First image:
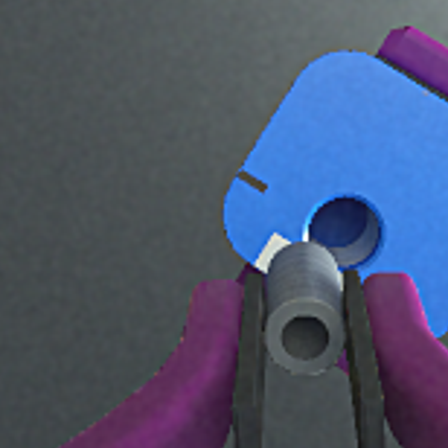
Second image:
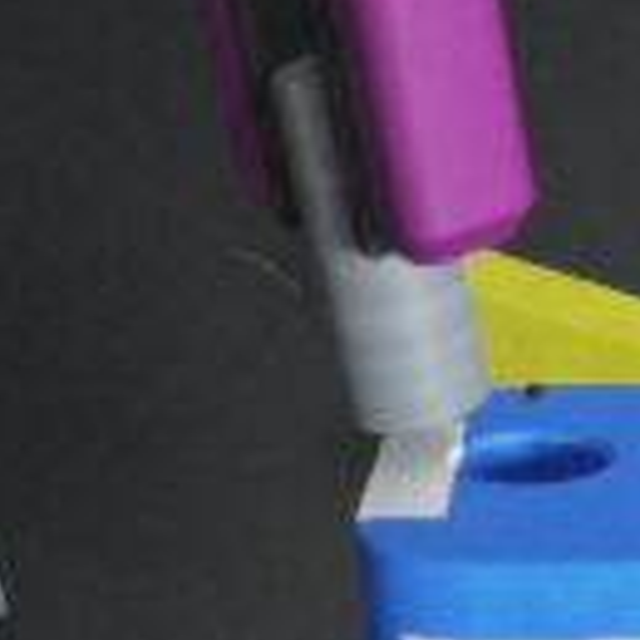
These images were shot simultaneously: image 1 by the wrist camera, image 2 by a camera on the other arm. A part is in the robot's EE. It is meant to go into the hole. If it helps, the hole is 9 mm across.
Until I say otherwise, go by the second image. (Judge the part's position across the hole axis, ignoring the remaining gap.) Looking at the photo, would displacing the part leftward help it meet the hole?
No
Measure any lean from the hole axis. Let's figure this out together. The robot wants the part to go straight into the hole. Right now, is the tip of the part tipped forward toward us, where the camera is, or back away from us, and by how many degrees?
Back away from us, 5 degrees.
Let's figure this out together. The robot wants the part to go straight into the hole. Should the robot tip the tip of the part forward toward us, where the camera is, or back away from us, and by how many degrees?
Forward toward us, 5 degrees.
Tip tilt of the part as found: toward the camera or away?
As found, the tip is tilted 5° away from the camera.
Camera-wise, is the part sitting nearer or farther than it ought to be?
farther
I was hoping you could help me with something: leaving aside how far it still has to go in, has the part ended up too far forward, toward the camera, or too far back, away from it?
back
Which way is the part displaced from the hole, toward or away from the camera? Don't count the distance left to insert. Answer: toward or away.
away
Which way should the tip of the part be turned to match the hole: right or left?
Left
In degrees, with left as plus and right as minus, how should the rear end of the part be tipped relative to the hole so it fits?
-9°
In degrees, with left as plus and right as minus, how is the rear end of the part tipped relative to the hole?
+9°
